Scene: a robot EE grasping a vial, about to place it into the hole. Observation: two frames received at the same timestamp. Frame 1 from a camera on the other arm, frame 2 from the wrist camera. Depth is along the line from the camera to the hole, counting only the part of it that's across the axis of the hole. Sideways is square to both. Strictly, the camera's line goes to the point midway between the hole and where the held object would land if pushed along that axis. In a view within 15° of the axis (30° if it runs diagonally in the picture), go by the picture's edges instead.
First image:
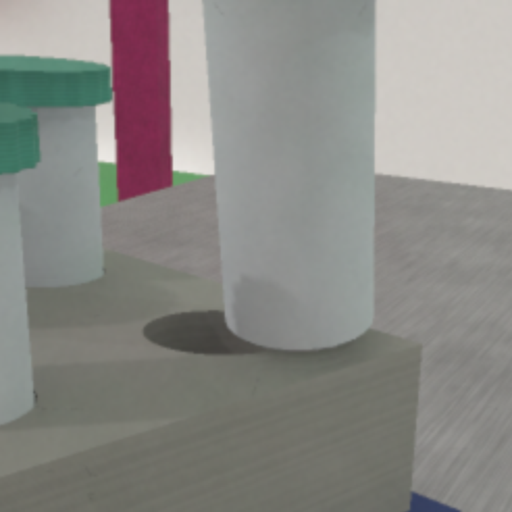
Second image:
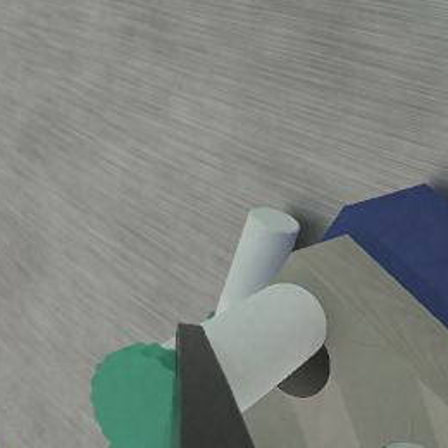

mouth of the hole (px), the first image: (219, 331)
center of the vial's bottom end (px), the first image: (299, 321)
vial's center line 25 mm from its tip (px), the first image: (295, 184)
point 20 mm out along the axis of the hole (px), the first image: (219, 219)
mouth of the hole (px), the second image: (294, 359)
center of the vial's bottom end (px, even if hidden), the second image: (289, 321)
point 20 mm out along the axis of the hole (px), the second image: (255, 379)
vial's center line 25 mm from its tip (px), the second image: (249, 348)
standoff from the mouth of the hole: 0.29 cm
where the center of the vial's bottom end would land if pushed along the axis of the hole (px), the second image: (295, 318)
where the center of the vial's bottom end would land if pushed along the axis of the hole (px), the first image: (299, 337)

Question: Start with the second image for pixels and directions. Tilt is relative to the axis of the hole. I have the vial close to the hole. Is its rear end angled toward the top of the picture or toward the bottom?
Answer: Bottom

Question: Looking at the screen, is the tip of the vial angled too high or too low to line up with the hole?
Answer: Too high

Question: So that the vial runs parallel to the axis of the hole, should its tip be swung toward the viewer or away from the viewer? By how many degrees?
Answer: 7° toward

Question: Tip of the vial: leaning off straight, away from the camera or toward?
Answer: Away

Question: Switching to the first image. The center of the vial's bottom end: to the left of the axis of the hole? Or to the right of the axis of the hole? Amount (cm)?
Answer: 1.43 cm right

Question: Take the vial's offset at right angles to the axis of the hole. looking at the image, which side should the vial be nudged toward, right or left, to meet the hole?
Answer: left
